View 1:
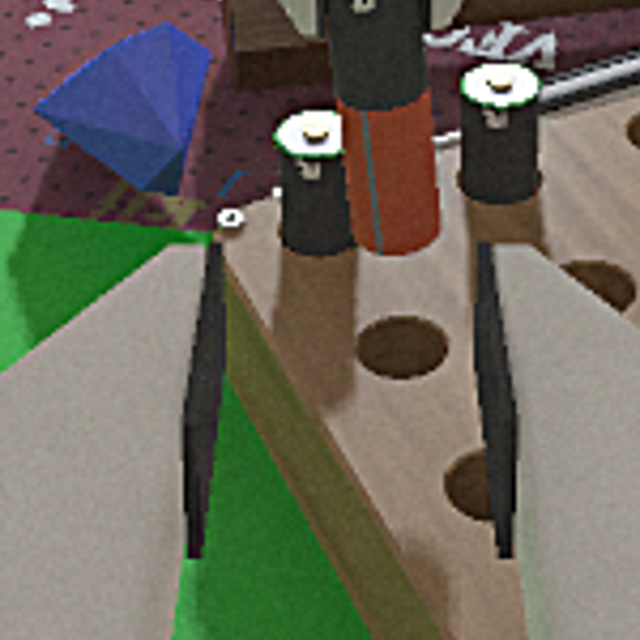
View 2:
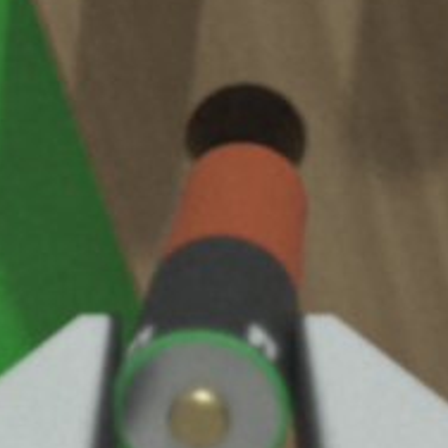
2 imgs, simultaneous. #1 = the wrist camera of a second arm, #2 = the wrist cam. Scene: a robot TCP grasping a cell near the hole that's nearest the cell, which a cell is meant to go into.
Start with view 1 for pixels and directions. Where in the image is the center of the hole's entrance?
(401, 346)
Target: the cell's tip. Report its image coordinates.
(397, 230)
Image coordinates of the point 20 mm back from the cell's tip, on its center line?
(386, 128)
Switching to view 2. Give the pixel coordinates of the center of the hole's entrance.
(245, 144)
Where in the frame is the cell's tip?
(243, 204)
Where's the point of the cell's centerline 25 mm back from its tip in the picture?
(224, 292)
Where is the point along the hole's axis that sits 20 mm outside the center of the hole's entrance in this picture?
(244, 199)
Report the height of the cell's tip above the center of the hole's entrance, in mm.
23.9
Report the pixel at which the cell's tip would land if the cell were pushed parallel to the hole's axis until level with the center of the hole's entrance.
(244, 138)
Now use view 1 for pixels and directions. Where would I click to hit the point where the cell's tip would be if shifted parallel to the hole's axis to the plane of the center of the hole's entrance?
(400, 343)
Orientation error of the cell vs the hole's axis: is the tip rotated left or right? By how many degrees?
4° right
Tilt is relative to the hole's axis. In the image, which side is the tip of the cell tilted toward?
Right
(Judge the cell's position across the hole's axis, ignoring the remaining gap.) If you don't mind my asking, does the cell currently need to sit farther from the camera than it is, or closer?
closer
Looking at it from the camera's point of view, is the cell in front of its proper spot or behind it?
behind
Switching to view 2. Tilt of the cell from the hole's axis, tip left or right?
right
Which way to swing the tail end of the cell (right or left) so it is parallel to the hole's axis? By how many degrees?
4° right
